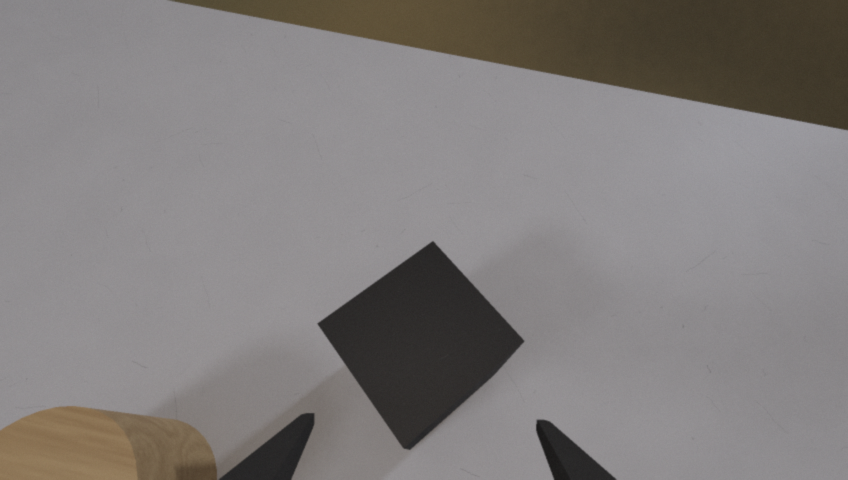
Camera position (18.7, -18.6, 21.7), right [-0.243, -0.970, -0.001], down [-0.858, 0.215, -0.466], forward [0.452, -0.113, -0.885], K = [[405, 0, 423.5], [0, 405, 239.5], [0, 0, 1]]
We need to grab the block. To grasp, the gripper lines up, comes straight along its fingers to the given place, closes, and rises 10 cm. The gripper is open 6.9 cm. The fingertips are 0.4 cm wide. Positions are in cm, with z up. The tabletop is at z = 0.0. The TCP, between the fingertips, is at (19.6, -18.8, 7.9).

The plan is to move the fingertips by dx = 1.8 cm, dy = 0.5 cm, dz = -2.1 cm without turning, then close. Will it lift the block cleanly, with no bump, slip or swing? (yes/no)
no
